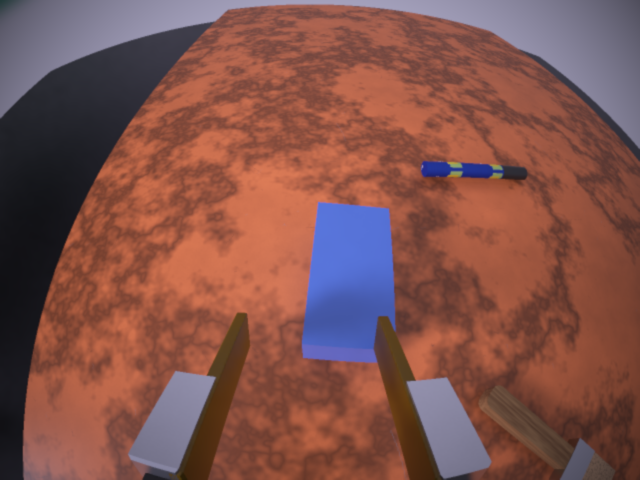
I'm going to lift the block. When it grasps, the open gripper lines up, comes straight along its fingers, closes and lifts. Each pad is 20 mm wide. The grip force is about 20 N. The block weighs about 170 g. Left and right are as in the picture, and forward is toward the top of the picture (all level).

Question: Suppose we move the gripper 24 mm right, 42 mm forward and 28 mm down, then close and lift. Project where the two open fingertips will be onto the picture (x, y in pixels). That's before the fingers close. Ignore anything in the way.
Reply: (301, 280) and (397, 282)

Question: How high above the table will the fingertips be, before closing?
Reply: 23 mm

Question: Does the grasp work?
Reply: Yes

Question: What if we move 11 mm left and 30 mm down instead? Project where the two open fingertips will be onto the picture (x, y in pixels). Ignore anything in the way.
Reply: (241, 343) and (347, 347)

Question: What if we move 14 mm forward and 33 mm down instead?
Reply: (261, 324) and (362, 327)

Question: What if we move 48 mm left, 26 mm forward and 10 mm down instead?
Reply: (181, 287) and (283, 293)

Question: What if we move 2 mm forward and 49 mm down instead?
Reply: (263, 348) and (359, 350)
